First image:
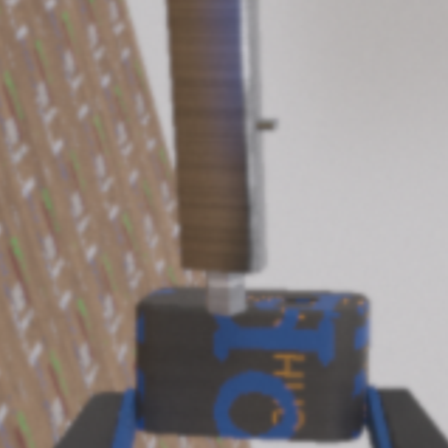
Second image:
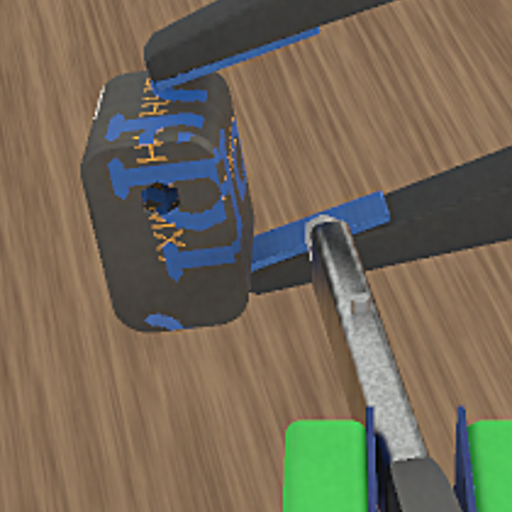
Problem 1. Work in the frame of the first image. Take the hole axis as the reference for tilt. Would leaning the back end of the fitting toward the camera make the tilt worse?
Yes
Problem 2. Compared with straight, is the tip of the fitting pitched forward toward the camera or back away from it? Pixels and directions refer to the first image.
The tip is pitched back away from the camera.
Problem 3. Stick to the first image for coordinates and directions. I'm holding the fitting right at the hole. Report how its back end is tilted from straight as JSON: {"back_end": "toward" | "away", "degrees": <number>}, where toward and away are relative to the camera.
{"back_end": "toward", "degrees": 11}
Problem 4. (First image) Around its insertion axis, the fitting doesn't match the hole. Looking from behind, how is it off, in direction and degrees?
Clockwise by 8°
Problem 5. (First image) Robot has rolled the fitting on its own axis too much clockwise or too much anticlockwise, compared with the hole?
clockwise
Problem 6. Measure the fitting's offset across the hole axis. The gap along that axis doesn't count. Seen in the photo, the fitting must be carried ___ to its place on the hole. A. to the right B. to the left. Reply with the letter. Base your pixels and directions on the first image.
A
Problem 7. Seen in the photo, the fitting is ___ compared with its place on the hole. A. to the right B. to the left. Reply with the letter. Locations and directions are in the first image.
B
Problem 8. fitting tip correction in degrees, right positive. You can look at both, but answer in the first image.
-2
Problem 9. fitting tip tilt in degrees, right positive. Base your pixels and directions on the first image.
2
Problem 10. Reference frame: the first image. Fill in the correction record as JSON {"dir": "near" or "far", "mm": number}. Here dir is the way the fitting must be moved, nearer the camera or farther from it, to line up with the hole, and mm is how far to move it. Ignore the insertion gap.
{"dir": "far", "mm": 17}
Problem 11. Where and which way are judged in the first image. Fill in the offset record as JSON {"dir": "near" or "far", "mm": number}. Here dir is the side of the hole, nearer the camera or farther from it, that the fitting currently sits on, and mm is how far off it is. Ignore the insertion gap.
{"dir": "near", "mm": 17}
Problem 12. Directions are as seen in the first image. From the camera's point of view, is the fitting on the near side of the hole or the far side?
The near side.
